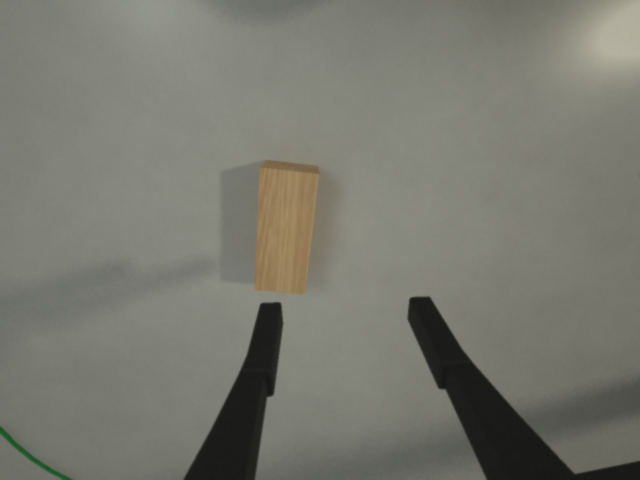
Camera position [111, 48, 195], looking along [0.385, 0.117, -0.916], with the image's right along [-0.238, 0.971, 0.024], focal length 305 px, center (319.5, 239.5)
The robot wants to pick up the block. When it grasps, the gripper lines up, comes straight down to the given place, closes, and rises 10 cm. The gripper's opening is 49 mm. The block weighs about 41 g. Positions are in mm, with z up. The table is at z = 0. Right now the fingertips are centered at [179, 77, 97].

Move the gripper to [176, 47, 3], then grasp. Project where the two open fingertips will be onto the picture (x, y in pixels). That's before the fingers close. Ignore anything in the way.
[251, 211] and [325, 209]

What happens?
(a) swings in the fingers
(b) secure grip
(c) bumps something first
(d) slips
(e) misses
b

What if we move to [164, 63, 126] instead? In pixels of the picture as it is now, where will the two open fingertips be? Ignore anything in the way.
[235, 324] and [410, 317]

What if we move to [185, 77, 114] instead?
[275, 357] and [415, 351]
